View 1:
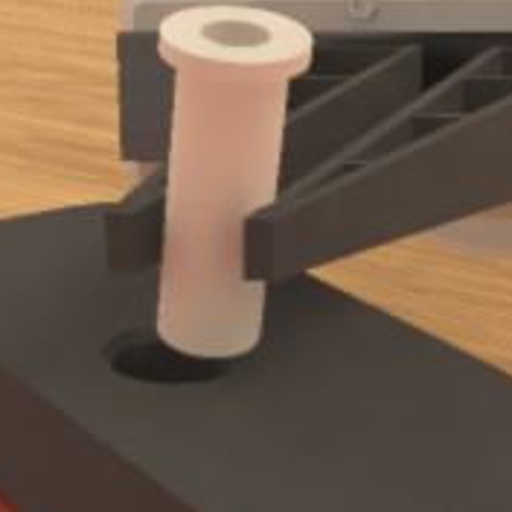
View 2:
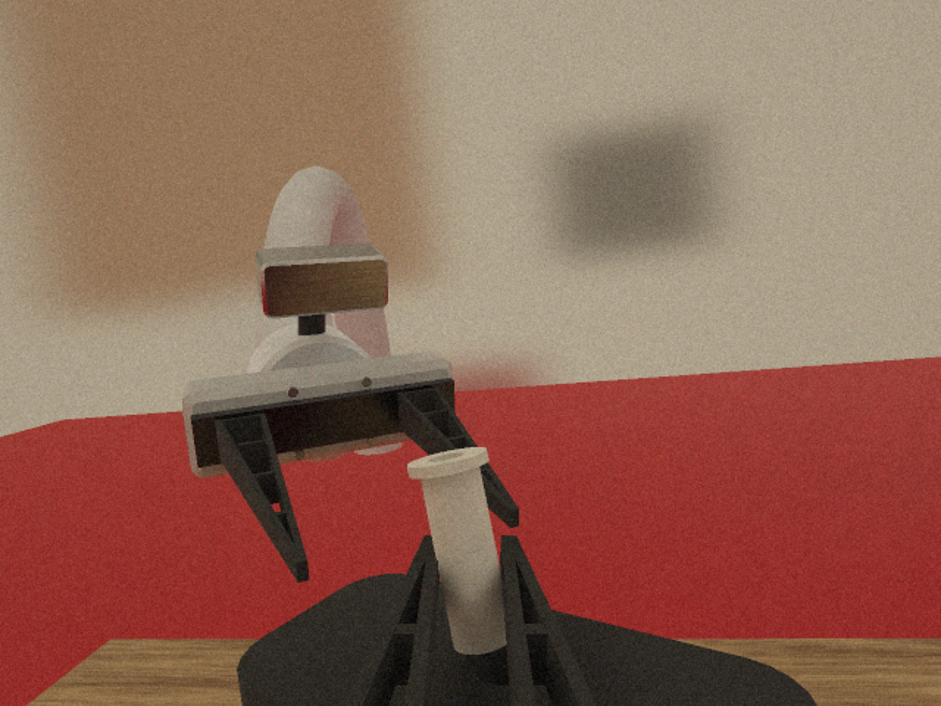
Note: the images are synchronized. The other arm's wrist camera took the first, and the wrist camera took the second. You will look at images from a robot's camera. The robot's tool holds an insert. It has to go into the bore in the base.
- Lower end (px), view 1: [208, 329]
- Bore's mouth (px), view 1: [171, 353]
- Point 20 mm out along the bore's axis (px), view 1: [176, 174]
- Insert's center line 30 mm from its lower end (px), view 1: [233, 62]
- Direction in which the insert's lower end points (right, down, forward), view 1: [-0.06, 0.87, 0.49]
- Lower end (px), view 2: [483, 639]
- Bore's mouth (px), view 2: [508, 656]
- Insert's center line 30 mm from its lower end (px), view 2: [450, 473]
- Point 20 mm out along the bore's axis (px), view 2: [497, 549]
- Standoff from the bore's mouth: 3.6 mm
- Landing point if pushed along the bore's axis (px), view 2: [485, 658]
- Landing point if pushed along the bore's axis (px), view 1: [207, 361]
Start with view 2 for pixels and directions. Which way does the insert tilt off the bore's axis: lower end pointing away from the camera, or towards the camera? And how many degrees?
Towards, 6.9 deg
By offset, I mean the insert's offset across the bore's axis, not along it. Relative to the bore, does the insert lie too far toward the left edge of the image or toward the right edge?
It lies too far toward the left edge.
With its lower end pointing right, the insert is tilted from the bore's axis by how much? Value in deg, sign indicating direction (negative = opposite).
5.6
